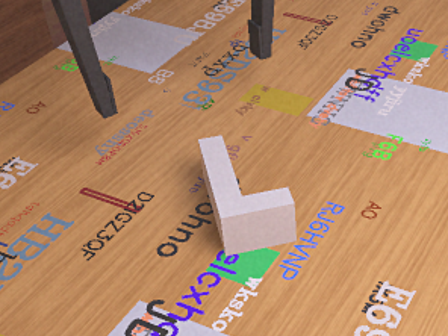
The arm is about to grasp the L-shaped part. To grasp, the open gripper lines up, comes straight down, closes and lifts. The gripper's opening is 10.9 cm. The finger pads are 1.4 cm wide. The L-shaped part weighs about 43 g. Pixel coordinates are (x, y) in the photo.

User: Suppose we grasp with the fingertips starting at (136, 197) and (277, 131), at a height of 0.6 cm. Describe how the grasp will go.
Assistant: It slips out as the fingers close.
